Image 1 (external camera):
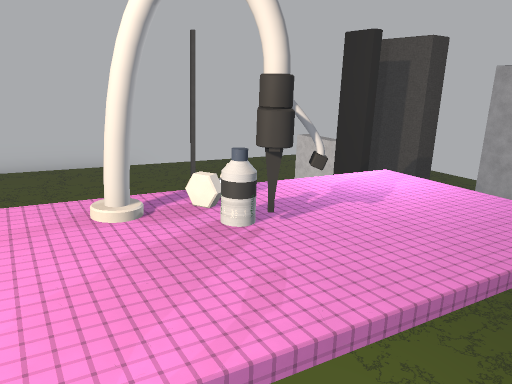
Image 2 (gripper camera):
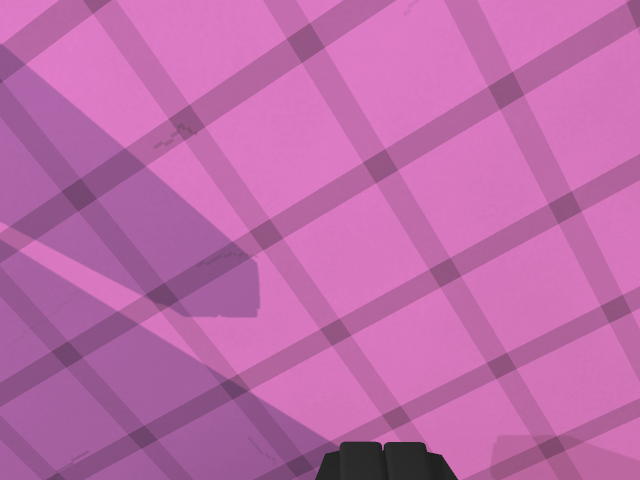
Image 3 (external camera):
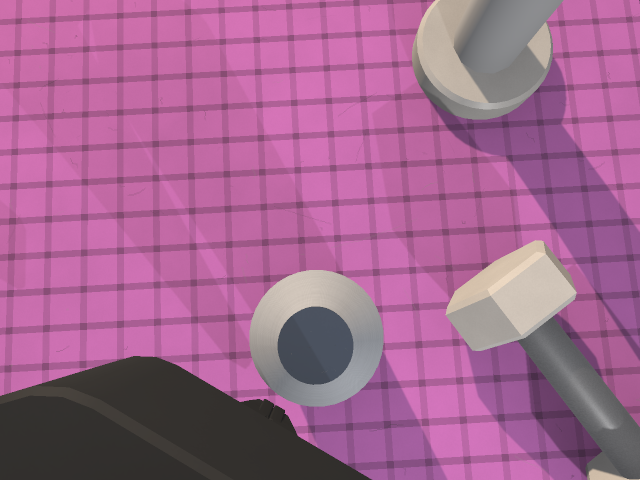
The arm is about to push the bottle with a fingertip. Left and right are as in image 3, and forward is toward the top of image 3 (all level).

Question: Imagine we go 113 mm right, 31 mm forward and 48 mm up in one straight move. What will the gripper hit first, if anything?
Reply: The bottle
